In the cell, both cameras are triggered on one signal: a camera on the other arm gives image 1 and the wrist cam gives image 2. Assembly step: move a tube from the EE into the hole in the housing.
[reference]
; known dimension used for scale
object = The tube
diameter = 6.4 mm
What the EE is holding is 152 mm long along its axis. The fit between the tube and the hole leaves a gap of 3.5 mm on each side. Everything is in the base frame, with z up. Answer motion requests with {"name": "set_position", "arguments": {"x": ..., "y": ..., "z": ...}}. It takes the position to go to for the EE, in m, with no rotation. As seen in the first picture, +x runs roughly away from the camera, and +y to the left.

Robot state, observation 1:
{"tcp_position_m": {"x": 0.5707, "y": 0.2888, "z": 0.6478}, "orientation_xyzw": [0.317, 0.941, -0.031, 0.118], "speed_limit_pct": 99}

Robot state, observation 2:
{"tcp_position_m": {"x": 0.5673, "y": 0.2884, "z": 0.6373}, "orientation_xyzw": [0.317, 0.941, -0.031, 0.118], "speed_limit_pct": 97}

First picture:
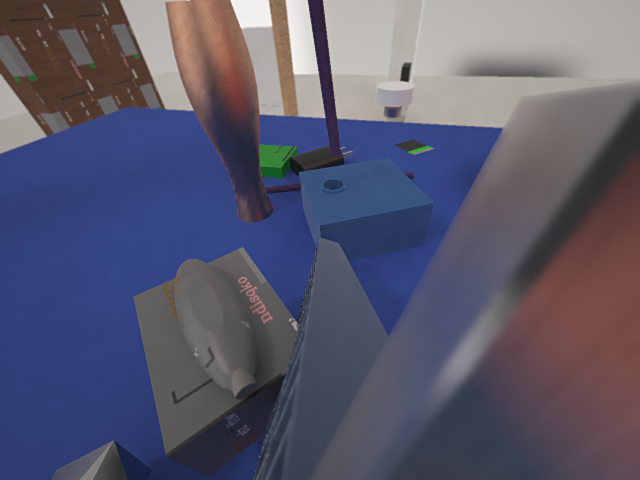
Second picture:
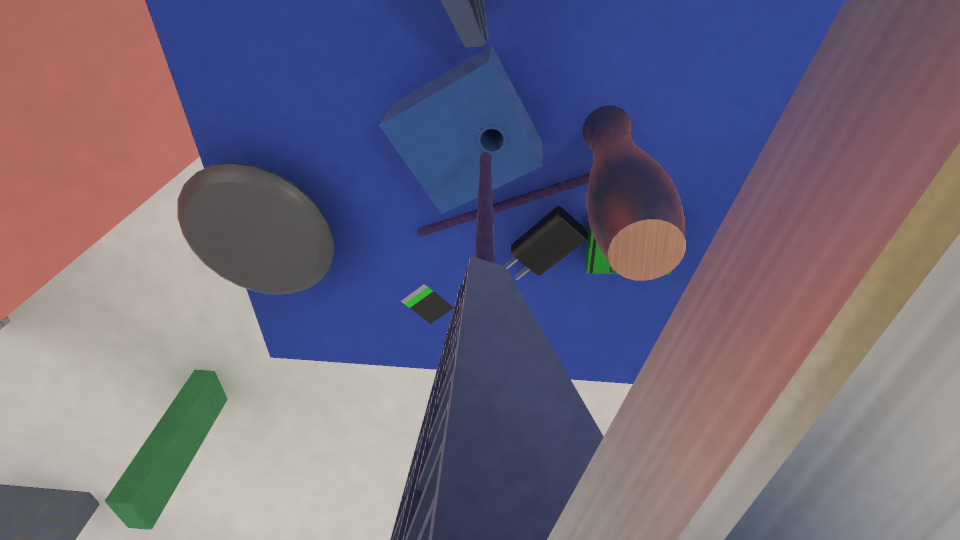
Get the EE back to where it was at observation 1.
{"name": "set_position", "arguments": {"x": 0.5707, "y": 0.2888, "z": 0.6478}}
